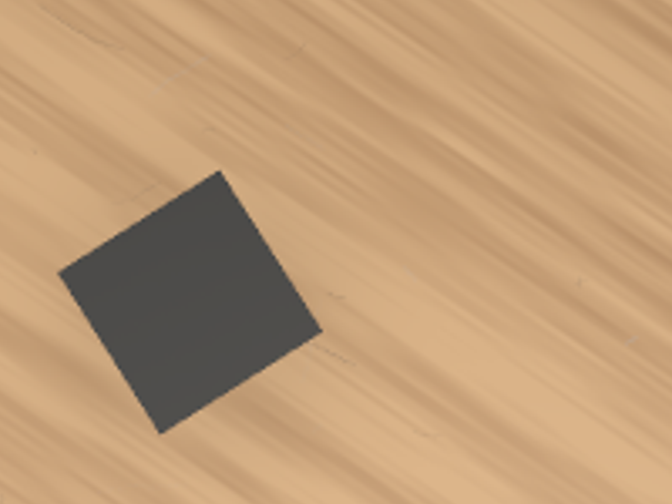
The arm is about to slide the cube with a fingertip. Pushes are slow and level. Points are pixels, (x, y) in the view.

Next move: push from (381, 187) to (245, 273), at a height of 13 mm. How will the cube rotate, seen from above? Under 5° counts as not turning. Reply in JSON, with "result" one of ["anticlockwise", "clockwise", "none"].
{"result": "none"}
